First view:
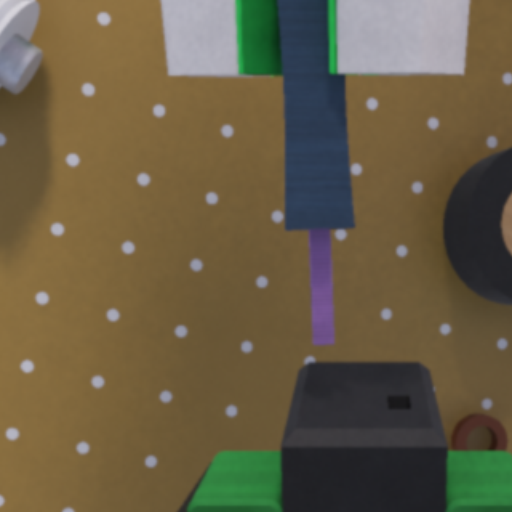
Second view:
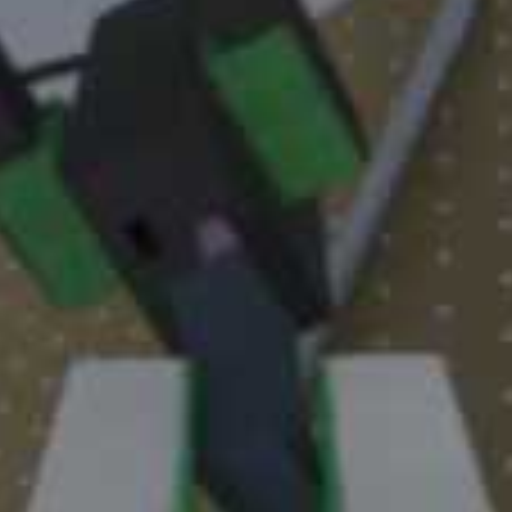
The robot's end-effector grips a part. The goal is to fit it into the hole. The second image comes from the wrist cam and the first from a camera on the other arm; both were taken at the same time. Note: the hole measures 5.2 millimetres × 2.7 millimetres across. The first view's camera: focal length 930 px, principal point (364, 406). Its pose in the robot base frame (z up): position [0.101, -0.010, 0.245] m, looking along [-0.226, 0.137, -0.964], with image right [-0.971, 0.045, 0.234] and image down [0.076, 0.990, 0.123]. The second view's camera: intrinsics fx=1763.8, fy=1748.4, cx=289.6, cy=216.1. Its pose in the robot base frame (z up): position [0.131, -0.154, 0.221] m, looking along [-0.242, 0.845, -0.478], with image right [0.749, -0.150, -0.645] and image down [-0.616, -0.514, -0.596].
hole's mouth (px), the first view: (399, 402)
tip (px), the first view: (323, 342)
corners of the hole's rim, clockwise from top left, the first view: (387, 395), (409, 395), (411, 409), (388, 409)
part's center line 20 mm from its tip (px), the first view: (316, 164)
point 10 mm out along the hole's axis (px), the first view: (400, 318)
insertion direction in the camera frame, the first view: [0.00, 0.95, 0.32]
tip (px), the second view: (221, 237)
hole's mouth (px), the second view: (143, 238)
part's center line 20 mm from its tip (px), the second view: (240, 346)
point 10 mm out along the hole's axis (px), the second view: (138, 278)
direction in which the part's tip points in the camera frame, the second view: [-0.12, -0.49, 0.86]
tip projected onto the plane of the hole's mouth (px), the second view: (222, 211)
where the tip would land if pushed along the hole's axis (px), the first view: (324, 399)

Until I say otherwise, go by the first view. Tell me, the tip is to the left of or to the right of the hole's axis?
left

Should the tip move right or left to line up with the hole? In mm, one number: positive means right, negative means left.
8.8

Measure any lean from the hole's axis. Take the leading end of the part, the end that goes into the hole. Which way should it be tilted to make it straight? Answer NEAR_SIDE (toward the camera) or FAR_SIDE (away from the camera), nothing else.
FAR_SIDE

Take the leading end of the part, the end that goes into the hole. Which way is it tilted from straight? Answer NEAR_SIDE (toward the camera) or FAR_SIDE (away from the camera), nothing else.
NEAR_SIDE

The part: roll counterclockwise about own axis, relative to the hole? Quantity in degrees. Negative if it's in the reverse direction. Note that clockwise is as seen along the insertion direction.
3

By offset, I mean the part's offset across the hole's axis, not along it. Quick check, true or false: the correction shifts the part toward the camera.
True

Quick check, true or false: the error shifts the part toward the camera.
False

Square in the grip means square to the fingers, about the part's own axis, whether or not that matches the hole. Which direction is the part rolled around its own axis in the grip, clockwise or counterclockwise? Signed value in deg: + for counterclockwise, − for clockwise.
30

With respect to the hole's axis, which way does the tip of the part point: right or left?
right

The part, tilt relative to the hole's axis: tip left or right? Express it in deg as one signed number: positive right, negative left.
2

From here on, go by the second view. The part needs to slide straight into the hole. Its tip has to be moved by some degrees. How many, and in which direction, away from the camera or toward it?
6 degrees, away from the camera.

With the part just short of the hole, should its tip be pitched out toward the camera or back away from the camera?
Back away from the camera
